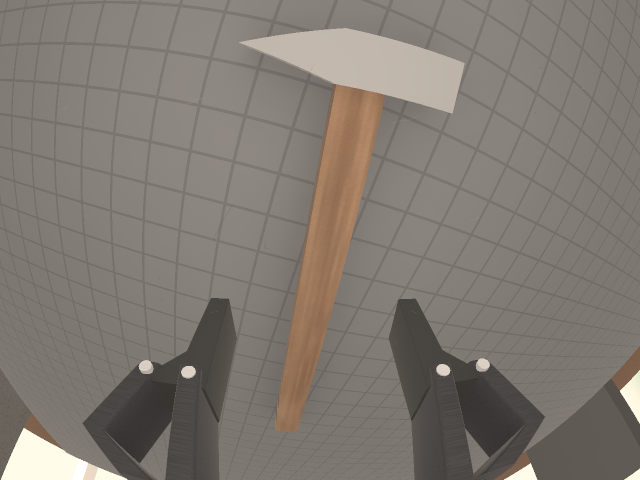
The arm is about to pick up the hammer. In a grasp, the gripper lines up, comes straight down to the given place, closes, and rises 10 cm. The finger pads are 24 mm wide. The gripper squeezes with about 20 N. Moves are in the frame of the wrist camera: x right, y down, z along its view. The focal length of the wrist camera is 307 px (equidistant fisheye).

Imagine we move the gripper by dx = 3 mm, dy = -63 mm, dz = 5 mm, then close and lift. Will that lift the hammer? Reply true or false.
true
